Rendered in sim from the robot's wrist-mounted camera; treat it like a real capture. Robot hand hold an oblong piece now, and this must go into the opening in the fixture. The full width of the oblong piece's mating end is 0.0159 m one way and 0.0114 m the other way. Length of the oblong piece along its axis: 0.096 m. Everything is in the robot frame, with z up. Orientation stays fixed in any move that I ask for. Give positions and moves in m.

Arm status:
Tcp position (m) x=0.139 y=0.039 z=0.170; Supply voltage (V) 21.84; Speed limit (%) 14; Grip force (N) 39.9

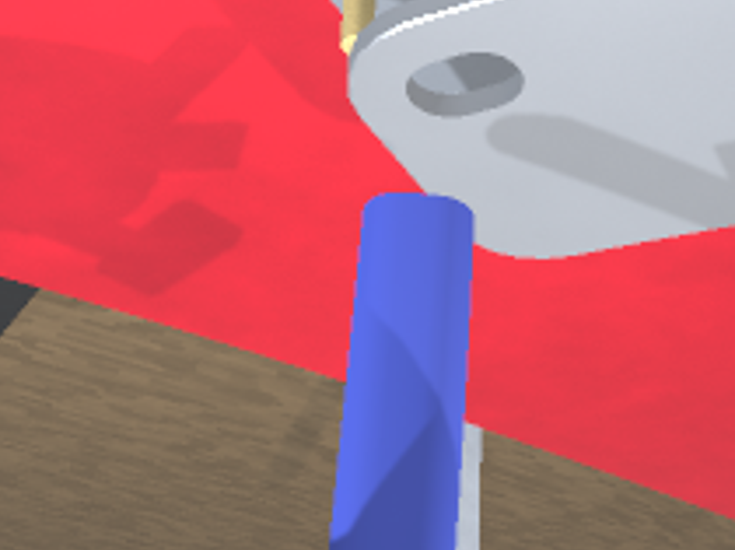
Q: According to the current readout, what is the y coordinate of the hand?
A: 0.039 m

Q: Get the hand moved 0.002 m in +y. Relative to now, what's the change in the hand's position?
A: x=0.000 y=0.002 z=0.000

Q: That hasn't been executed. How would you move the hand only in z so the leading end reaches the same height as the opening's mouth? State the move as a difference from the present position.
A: x=0.000 y=0.000 z=-0.022

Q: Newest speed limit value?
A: 14%
